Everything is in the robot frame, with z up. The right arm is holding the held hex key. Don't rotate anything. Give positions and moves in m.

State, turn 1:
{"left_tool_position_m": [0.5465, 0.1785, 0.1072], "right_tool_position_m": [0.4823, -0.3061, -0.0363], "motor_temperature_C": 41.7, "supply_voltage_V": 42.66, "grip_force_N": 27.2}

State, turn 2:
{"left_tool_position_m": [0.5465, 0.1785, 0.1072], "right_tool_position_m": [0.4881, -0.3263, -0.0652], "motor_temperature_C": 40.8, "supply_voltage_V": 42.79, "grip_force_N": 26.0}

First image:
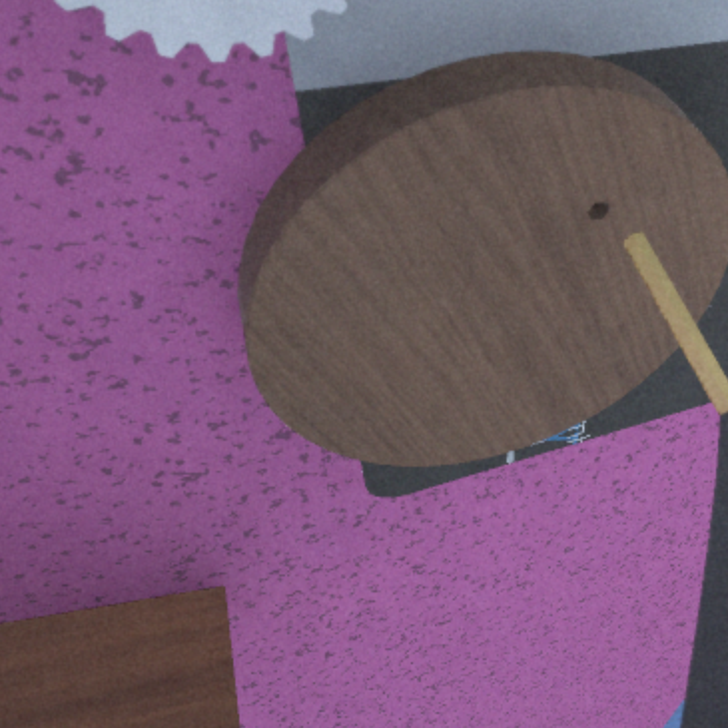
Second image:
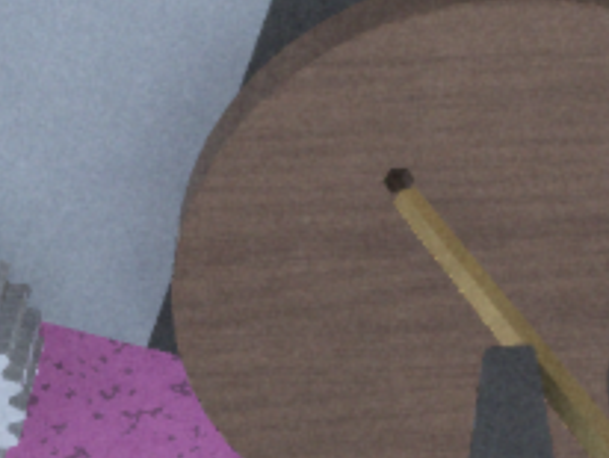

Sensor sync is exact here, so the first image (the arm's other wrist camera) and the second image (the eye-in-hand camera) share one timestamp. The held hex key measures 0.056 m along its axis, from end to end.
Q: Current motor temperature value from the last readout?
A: 40.8 C

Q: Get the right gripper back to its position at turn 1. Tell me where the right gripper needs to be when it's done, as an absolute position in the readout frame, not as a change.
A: [0.4823, -0.3061, -0.0363]

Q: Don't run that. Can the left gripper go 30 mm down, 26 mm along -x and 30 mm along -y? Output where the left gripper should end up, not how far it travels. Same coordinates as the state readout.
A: [0.5205, 0.1485, 0.0772]
